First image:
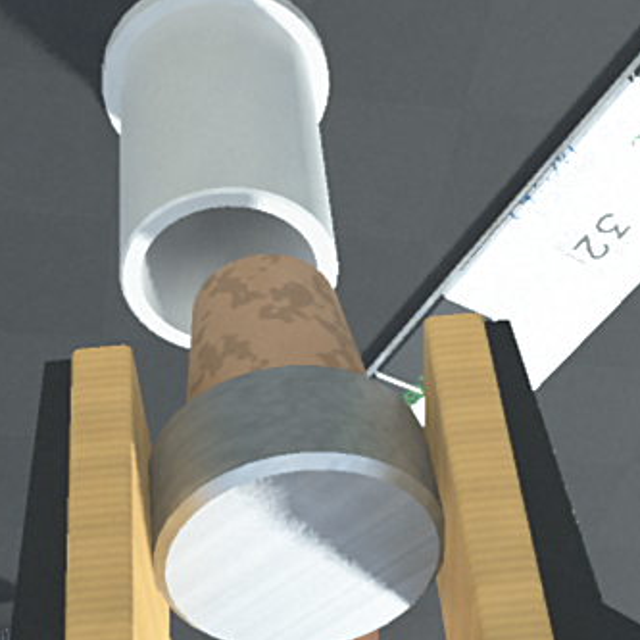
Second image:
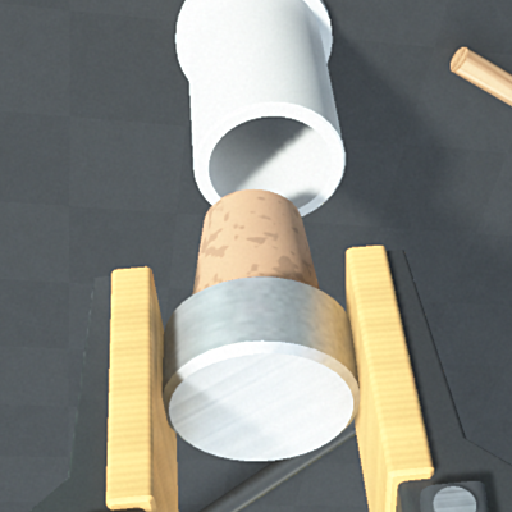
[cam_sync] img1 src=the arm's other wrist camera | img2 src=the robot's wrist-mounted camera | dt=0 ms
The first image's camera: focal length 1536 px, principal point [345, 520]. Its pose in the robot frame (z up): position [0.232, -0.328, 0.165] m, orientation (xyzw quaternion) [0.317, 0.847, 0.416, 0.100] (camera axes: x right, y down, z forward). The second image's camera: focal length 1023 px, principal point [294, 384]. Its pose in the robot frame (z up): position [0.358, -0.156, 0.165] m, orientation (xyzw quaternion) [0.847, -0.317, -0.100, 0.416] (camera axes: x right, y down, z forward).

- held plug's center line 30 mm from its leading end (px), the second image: [260, 382]
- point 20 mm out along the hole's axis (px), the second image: [281, 256]

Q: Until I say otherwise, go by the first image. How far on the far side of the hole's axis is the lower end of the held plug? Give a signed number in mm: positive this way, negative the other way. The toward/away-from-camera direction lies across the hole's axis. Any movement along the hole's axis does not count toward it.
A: -3

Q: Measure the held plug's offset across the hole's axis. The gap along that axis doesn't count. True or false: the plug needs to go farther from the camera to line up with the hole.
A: True
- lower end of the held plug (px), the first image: [265, 312]
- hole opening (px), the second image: [270, 167]

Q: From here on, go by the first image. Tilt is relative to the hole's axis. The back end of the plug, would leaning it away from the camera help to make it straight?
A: Yes

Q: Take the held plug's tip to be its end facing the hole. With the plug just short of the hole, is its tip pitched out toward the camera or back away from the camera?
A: Back away from the camera

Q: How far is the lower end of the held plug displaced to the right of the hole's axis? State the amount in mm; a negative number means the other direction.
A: 3

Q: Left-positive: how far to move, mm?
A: 3 mm
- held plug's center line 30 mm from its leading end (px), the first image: [297, 526]
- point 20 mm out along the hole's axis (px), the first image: [238, 409]
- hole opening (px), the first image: [229, 277]
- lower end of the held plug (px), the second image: [253, 226]

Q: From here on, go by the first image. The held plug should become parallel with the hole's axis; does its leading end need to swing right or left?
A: right

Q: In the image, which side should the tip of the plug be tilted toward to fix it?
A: Right
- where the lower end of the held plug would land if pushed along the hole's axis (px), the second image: [249, 185]
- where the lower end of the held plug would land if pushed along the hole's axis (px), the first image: [259, 251]
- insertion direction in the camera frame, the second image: [-0.09, -0.77, 0.63]

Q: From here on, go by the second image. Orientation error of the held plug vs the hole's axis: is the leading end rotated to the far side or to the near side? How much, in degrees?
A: near side, 2 deg
